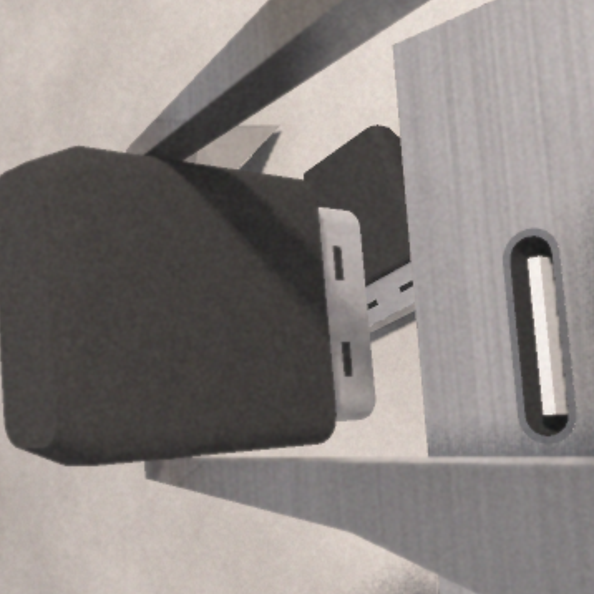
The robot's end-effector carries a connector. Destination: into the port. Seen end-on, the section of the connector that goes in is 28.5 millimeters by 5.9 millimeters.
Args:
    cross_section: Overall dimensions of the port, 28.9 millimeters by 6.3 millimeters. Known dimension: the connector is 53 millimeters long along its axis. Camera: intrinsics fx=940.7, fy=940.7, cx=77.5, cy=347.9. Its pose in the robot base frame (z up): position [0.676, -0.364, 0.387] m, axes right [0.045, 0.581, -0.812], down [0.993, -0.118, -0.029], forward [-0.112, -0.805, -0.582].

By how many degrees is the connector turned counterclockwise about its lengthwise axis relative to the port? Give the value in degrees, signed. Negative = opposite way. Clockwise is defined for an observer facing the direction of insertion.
-1
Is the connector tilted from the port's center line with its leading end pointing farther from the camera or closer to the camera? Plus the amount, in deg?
0°
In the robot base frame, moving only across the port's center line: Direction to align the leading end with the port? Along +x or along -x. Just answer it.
+x
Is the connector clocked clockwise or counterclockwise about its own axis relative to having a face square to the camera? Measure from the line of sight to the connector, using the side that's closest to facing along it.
Counterclockwise
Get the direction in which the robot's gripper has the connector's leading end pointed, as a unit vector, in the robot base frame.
[-0.03, 0.00, -1.00]
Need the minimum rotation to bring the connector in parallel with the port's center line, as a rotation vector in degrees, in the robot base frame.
[0, -2, 0]
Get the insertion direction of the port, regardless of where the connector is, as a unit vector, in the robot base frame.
[0.00, 0.00, -1.00]
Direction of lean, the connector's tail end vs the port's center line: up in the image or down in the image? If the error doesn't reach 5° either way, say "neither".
neither
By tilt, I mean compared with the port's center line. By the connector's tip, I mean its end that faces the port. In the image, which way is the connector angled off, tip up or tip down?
Tip up
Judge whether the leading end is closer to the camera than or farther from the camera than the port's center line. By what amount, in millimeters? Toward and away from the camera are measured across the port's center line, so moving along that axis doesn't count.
11.0 mm farther
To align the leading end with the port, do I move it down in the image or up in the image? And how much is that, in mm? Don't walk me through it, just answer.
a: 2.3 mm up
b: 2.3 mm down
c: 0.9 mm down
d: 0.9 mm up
c
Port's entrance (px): (538, 335)
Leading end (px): (350, 314)
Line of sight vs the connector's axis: 38°
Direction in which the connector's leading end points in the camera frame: [0.81, 0.00, 0.59]
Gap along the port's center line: 28.1 mm
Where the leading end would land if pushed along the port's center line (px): (469, 323)
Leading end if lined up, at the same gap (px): (421, 326)
